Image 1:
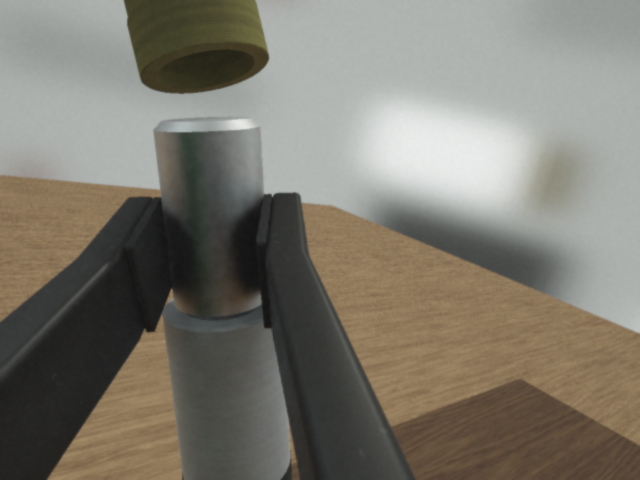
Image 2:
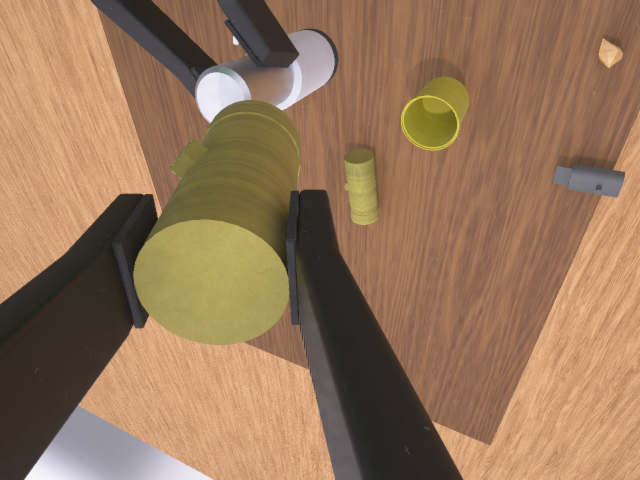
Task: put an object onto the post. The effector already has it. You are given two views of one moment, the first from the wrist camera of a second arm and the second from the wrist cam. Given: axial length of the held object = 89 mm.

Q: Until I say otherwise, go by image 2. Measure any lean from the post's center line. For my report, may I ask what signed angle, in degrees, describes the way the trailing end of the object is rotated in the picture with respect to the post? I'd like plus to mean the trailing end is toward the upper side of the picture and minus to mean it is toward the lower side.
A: -11.4°

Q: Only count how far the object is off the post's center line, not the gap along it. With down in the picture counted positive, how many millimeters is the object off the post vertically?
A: 21 mm

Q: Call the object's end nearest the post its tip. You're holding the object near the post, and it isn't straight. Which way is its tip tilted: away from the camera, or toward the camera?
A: away

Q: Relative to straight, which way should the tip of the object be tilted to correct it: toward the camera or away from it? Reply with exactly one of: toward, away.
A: toward

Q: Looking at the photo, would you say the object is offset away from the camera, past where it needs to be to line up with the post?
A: No

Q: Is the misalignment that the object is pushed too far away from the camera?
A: No

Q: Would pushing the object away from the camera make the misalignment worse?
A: No
